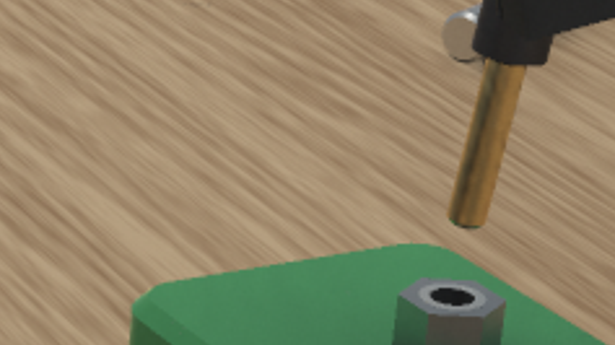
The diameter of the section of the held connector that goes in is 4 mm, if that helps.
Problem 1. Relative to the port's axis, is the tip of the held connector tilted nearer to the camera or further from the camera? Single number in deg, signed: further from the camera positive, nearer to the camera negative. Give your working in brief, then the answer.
If it were straight, the held connector would be seen about 69° from end-on
It's seen about 72° from end-on
Its top leans 72 - 69 = 3° further from the camera, so its tip points nearer to the camera
Answer: -3
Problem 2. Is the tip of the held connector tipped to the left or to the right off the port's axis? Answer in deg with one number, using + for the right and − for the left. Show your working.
Tip at (464, 224)
20 mm back along its center line: (514, 34)
If it were straight, that would be at (489, 33)
The difference has a component of 24.8 px to the right
At about 10.51 px/mm, that's 24.8 / 10.51 = 2.4 mm
Its top leans asin(2.4 / 20) = 7° that way, so its tip points to the left
Answer: -7
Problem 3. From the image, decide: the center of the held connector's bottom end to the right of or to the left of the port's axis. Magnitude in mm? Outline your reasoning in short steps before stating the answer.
Tip at (464, 224), port at (452, 297)
Gap along the axis ≈ 8.4 mm
Pushed straight in, it lands at (454, 300)
Its miss has a component of 3.0 px to the right
Scale that way ≈ 10.02 px/mm
Offset = 3.0 / 10.02 = 0.3 mm
Answer: 0.3 mm right
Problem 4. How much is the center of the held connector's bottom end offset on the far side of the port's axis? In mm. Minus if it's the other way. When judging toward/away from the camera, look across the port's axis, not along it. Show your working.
Tip at (464, 224), port at (452, 297)
Gap along the axis ≈ 8.4 mm
Pushed straight in, it lands at (454, 300)
Its miss has a component of 3.1 px nearer to the camera
Scale that way ≈ 3.76 px/mm
Offset = 3.1 / 3.76 = 0.8 mm
Answer: -0.8
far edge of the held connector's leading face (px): (465, 219)
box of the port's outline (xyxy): [429, 288, 475, 306]
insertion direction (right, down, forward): [-0.01, 0.89, 0.45]
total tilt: 7 degrees
